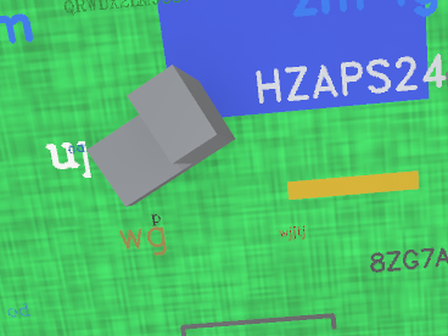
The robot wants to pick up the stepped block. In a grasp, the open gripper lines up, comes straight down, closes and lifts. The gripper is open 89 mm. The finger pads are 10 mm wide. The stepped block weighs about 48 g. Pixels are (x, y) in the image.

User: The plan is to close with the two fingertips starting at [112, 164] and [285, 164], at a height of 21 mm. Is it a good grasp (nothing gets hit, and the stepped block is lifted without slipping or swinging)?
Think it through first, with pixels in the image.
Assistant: Way in: clear.
The fingers overlap it by 20 mm from their tips.
They only catch its edge, so the first finger pushes it aside.
Answer: No
